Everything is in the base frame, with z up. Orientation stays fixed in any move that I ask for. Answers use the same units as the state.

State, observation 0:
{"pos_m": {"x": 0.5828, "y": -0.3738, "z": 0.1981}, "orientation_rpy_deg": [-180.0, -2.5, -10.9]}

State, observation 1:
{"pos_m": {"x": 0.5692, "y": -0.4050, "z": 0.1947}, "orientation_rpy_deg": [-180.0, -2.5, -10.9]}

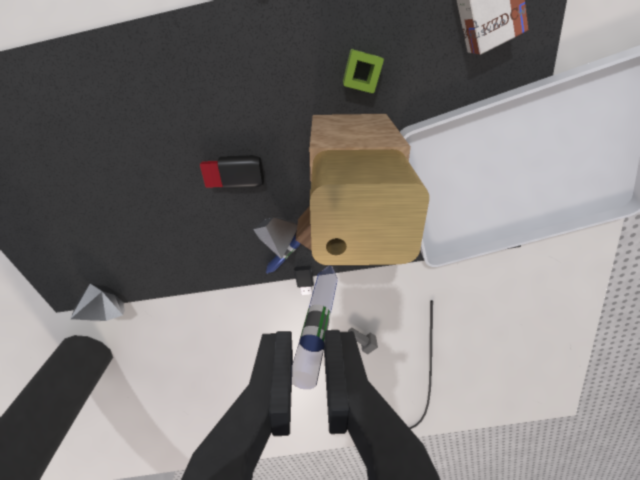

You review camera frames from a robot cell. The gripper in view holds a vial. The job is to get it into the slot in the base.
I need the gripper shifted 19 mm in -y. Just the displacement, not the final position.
{"x": 0.0000, "y": -0.0190, "z": 0.0000}
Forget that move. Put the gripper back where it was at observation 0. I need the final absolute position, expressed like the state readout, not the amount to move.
{"x": 0.5828, "y": -0.3738, "z": 0.1981}
